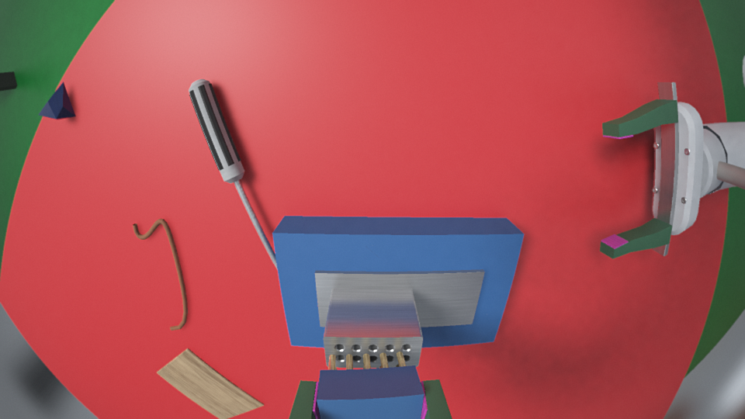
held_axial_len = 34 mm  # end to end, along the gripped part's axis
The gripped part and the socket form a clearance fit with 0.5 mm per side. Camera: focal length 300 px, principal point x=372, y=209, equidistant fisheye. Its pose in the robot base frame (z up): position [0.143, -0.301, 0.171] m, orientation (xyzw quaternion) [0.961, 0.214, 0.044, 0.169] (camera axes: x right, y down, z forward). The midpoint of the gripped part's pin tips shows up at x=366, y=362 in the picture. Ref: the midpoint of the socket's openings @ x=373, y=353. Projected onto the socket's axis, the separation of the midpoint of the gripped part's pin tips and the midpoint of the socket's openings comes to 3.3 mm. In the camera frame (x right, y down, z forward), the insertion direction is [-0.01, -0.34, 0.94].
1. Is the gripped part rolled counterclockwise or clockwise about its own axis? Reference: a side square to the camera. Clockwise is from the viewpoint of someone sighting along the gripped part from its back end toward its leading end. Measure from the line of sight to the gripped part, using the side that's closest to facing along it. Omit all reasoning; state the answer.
Clockwise

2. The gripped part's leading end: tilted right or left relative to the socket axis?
Left

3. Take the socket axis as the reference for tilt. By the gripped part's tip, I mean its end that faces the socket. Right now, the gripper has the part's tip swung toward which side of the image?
Left

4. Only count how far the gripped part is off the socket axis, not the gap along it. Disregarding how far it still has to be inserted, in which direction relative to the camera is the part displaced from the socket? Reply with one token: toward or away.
away

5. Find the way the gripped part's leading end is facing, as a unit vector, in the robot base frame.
[0.02, -0.18, -0.98]

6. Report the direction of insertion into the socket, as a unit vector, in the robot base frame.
[0.00, 0.00, -1.00]

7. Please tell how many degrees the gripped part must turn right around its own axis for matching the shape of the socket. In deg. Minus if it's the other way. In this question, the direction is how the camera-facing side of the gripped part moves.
1

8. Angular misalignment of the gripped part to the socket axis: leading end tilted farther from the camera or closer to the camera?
Farther

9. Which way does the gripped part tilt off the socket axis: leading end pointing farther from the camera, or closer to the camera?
Farther
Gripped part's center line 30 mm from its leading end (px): x=370, y=406
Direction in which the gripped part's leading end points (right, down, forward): [-0.07, -0.18, 0.98]
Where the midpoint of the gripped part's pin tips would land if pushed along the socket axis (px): x=366, y=357
